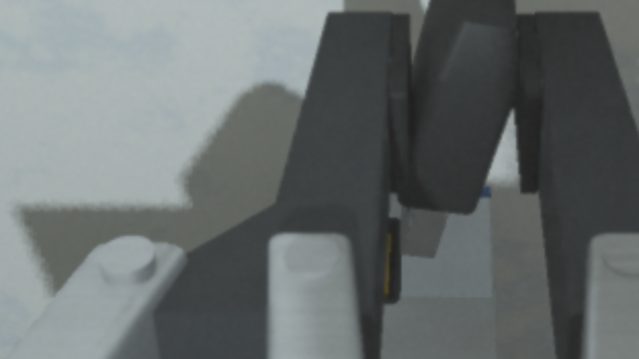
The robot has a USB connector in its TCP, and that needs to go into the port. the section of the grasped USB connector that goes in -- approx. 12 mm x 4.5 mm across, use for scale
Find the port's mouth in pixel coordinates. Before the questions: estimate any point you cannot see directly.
(377, 259)
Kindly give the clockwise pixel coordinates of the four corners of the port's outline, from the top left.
(362, 221), (396, 222), (394, 299), (358, 298)
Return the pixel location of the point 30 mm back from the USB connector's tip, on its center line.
(466, 60)
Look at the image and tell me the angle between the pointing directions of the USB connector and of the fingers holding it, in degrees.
78°
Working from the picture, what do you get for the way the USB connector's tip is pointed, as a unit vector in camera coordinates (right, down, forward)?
[-0.20, 0.71, 0.68]
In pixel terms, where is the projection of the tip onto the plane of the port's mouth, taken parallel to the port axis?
(415, 272)
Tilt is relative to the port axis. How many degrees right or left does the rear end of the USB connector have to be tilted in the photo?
10° left.
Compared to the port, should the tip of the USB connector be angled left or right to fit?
Right.
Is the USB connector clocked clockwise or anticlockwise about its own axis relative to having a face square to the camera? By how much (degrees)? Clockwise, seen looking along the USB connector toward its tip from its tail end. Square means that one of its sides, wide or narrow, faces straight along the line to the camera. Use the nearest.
Anticlockwise, 13°
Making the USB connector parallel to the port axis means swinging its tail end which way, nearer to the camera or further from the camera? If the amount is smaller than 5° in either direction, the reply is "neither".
neither
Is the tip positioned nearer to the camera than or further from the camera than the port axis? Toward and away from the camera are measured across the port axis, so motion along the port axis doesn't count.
Nearer
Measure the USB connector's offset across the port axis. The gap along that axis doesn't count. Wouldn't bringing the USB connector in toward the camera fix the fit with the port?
No
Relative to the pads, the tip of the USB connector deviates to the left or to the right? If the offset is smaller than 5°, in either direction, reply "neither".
Left
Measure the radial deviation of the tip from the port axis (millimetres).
6 mm
